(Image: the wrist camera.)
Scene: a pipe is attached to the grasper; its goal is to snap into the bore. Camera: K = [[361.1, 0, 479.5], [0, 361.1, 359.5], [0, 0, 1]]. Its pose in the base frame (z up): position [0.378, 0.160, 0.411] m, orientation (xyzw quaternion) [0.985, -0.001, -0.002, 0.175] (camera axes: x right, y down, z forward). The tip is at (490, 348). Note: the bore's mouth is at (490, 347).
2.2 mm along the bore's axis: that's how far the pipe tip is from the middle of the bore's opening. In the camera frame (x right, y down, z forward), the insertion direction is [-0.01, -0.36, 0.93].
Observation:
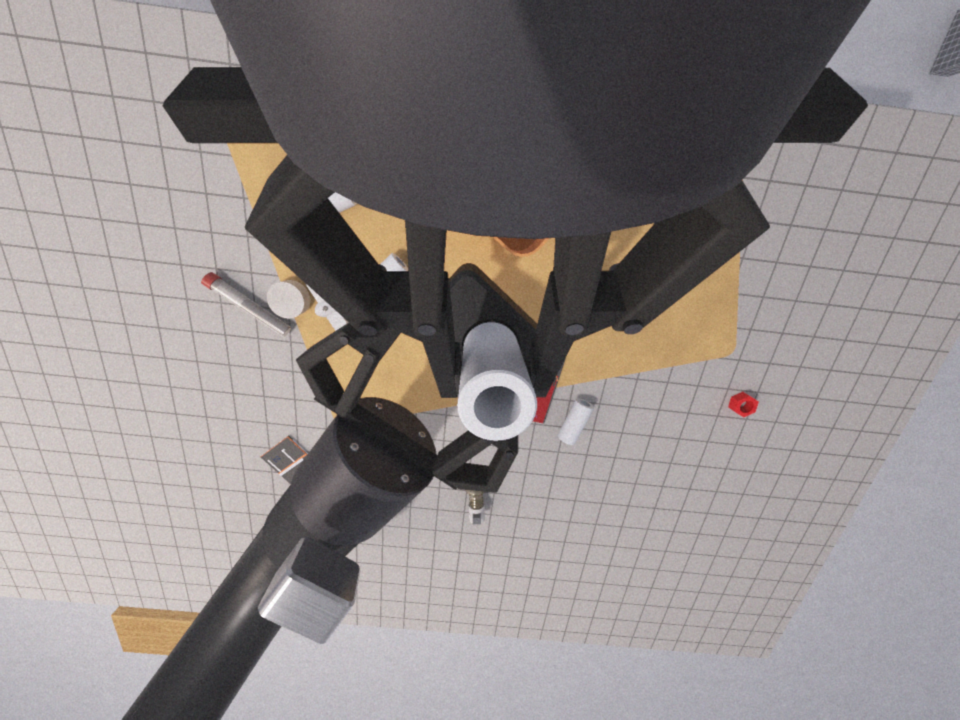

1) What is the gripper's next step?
It's lined up and straight, so push it straight in.

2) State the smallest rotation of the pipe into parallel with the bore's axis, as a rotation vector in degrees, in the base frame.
[0, 0, 0]

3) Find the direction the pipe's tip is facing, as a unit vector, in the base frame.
[-0.01, 0.01, -1.00]

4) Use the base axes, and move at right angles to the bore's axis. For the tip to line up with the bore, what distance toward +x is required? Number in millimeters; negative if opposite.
0
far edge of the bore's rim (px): (493, 372)
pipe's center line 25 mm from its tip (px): (493, 370)
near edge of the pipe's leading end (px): (487, 322)
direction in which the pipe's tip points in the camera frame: [-0.01, -0.36, 0.93]
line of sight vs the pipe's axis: 19°
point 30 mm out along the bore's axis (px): (493, 373)
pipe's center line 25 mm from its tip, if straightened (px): (493, 370)
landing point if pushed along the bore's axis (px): (490, 347)
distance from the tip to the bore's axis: 0 mm
